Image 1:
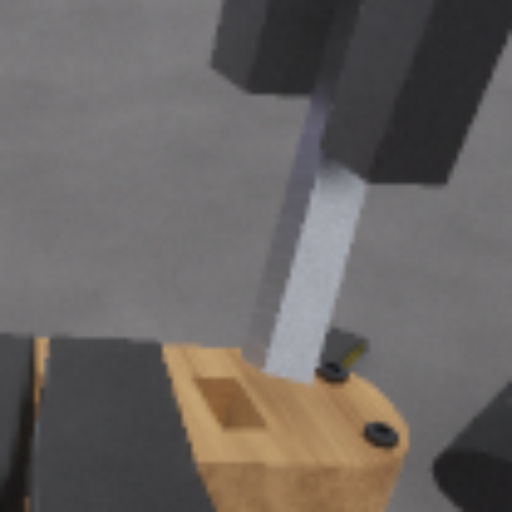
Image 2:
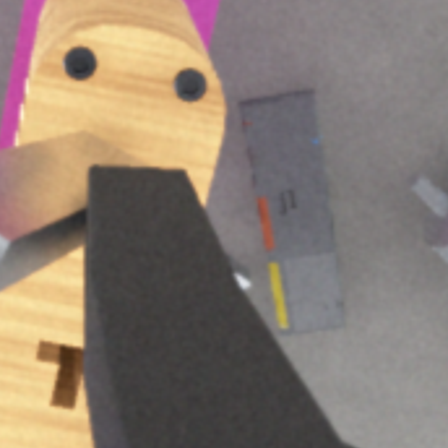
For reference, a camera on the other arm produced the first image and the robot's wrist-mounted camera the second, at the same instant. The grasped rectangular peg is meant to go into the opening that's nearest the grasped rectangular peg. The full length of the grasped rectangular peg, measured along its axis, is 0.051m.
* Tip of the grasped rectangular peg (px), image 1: (274, 371)
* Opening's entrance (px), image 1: (229, 402)
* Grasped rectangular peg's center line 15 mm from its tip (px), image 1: (309, 243)
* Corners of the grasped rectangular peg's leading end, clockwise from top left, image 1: (239, 358), (285, 369), (311, 384), (263, 372)
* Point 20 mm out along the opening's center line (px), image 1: (277, 245)
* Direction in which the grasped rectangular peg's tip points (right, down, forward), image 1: [-0.25, 0.96, 0.10]
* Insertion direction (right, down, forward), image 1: [-0.20, 0.86, 0.46]
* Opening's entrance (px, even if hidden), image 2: (110, 196)
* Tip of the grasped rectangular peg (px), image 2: (113, 171)
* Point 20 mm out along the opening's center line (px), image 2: (115, 262)
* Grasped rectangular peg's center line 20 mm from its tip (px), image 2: (61, 191)
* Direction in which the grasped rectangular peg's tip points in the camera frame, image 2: [0.33, -0.11, 0.94]
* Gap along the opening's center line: 4.0 mm
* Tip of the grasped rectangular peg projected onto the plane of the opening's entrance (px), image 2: (112, 160)
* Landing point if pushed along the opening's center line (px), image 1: (265, 400)

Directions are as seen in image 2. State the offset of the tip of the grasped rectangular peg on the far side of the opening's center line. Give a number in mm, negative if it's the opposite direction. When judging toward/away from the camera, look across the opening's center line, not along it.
-4.8

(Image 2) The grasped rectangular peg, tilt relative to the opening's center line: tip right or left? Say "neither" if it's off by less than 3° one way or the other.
Right

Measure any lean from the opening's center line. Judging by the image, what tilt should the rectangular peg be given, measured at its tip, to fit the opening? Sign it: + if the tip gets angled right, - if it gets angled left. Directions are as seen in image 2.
-16°

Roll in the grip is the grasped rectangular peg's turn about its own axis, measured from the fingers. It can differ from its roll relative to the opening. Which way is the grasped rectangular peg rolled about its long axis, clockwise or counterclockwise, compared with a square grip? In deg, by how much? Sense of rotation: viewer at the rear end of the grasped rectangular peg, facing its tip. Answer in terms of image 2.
24° clockwise

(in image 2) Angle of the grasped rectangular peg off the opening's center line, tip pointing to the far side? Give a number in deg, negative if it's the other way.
15

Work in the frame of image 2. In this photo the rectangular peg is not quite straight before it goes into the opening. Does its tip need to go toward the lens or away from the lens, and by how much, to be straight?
Toward the lens, 15°

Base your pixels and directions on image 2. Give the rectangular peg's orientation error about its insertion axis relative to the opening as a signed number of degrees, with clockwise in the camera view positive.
13°

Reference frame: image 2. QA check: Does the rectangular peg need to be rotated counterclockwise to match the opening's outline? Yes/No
Yes

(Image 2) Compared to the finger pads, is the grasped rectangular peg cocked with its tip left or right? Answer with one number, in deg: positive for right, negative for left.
18
